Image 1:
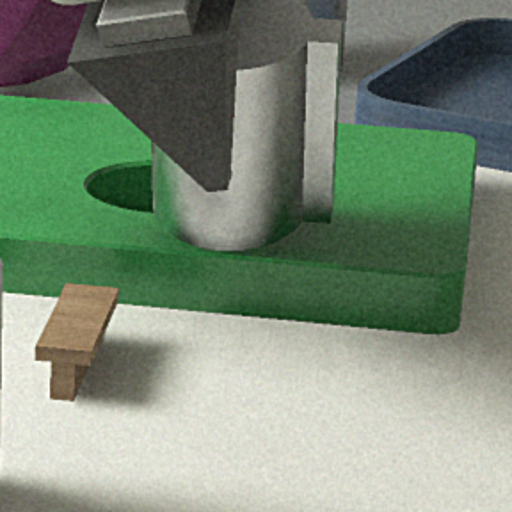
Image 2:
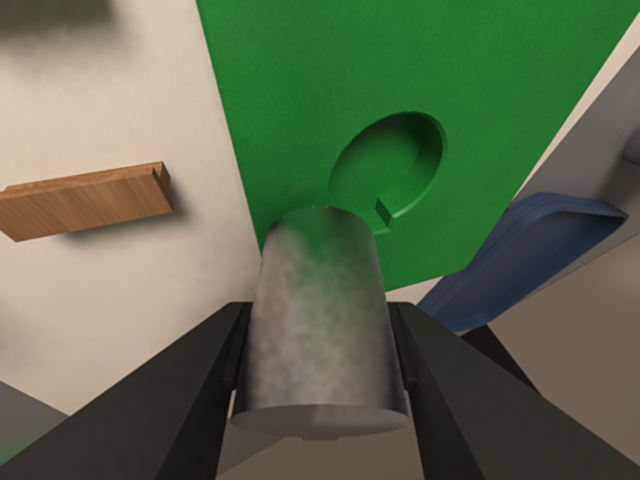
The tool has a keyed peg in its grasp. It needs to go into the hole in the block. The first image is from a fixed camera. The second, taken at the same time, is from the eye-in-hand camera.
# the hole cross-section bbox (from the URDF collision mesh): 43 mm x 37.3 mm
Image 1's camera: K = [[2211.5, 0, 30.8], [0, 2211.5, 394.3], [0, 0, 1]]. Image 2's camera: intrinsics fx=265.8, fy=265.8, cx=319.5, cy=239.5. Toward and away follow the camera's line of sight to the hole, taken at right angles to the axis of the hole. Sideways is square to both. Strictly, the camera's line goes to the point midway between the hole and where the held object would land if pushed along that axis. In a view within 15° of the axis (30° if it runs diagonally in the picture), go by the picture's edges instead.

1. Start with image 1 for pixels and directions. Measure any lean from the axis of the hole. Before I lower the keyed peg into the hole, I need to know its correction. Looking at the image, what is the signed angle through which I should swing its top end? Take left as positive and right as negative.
-3°

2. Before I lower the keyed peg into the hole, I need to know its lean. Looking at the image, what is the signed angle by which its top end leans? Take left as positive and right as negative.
3°

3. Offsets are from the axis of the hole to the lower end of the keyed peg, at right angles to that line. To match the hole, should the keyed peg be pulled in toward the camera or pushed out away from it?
Pushed out

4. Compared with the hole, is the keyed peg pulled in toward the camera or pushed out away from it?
Pulled in

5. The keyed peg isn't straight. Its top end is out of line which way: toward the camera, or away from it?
toward

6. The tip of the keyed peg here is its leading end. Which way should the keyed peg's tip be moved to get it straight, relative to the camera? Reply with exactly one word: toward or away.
toward

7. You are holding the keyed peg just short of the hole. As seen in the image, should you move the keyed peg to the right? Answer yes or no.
No

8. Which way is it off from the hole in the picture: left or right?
Right

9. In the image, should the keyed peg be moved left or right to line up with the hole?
Left
